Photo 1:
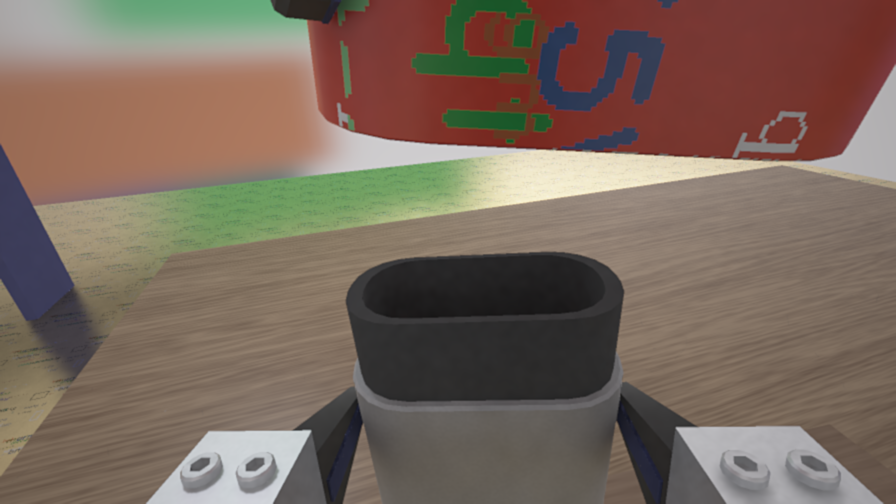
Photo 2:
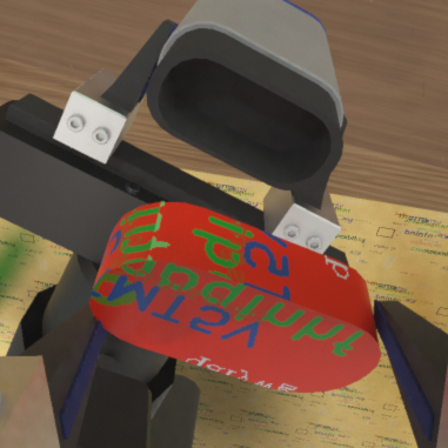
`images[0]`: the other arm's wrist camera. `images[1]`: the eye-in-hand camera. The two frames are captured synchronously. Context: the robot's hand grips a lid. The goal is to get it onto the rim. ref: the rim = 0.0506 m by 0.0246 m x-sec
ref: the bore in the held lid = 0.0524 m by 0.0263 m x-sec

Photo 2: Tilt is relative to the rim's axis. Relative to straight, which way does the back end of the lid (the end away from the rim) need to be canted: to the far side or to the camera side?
Camera side
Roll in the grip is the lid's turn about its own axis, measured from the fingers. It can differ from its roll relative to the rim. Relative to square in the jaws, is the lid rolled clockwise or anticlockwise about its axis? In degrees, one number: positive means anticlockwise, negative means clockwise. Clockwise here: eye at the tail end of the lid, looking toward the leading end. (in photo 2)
-28
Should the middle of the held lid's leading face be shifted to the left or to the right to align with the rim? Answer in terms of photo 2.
Left
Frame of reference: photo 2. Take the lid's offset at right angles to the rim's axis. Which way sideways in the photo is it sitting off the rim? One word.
right
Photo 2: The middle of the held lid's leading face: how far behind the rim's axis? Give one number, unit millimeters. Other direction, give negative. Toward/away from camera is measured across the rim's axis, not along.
+19
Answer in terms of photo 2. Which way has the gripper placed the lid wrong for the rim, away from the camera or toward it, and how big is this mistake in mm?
Away from the camera, 19 mm.
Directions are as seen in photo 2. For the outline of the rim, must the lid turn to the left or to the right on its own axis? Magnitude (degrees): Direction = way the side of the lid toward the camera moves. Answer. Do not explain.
Right, 1 degree
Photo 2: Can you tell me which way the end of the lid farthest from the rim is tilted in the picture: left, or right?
Right
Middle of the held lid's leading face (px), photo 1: [564, 113]
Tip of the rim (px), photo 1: [480, 283]
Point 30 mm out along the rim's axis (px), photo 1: [473, 116]
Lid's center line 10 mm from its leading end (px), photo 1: [583, 13]
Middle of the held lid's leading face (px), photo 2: [239, 274]
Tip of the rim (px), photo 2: [244, 124]
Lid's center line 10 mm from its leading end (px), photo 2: [237, 318]
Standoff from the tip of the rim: 31 mm
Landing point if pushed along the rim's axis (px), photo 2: [250, 188]
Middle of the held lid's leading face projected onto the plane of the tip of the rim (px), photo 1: [553, 333]
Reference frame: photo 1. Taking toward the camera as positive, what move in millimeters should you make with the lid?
-15 mm
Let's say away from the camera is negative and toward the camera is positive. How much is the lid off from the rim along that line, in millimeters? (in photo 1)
+15 mm
